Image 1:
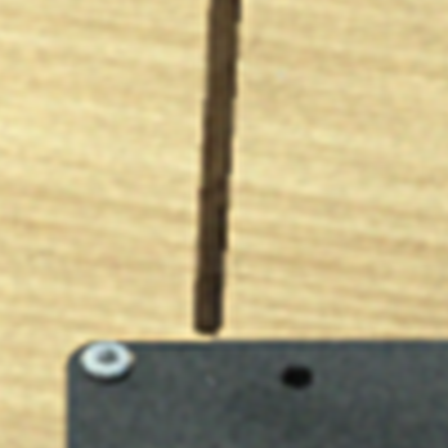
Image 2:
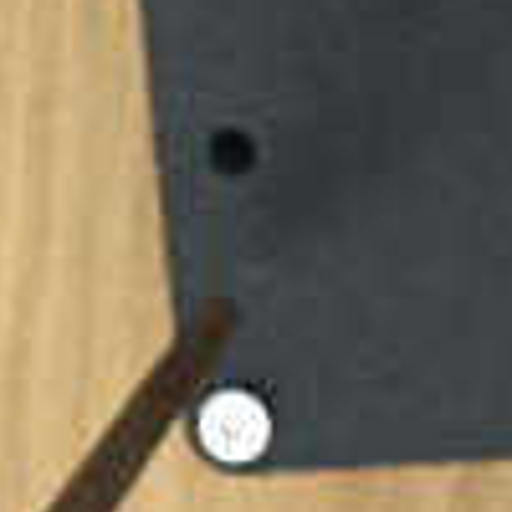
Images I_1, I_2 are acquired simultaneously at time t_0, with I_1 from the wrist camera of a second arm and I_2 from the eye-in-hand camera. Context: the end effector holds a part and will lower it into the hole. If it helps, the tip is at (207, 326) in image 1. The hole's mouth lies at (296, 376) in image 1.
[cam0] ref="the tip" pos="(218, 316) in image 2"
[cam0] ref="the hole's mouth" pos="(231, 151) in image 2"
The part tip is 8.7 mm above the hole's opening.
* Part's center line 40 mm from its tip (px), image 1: (220, 73)
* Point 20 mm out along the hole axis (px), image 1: (306, 259)
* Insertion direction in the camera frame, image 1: [-0.04, 0.83, 0.55]
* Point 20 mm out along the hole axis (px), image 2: (168, 222)
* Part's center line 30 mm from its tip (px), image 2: (109, 471)
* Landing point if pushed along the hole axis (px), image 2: (243, 281)
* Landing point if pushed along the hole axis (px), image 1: (204, 376)

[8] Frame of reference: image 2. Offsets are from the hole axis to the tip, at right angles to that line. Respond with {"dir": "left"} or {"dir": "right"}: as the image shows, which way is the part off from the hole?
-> {"dir": "right"}

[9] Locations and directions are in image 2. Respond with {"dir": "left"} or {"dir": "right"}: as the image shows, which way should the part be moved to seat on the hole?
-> {"dir": "left"}

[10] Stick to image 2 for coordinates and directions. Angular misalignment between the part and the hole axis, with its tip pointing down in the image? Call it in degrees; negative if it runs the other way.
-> 0

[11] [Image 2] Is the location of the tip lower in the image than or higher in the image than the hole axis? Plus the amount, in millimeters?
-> Lower, 12.1 mm

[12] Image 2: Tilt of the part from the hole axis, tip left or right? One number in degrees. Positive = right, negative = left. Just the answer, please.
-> 0

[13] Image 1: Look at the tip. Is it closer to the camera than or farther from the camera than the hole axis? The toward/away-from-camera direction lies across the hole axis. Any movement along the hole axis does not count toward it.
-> Closer

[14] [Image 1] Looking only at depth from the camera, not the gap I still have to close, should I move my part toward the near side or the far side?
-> Toward the far side.
